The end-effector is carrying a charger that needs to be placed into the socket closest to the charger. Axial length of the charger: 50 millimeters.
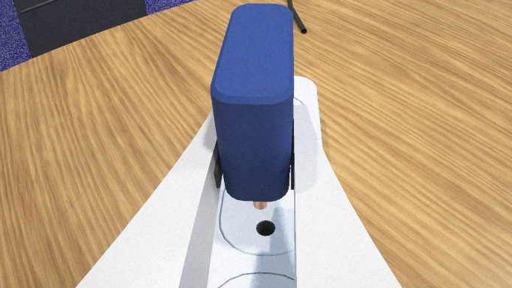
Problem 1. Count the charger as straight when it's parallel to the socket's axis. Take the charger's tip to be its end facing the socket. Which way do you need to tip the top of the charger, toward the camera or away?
away

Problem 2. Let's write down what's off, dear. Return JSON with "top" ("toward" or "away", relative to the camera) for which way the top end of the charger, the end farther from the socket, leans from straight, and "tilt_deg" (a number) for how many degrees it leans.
{"top": "toward", "tilt_deg": 3}

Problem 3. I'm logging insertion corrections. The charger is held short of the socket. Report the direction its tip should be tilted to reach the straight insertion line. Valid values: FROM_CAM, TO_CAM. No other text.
TO_CAM

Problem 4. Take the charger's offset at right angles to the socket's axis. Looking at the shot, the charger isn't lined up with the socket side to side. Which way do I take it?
Right

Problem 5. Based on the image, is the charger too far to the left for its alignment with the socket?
Yes

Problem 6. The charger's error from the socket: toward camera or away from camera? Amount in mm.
Toward camera, 3 mm.

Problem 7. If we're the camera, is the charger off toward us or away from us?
toward us

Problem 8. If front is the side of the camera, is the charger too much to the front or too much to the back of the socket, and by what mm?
Too much to the front, 3 mm.
